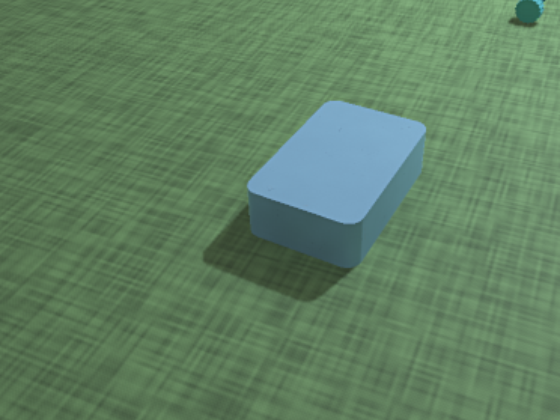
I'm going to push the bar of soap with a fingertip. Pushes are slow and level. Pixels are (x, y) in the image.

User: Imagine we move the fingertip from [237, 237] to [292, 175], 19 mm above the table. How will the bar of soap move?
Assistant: It slides, and turns clockwise by about 20° (seen from above).
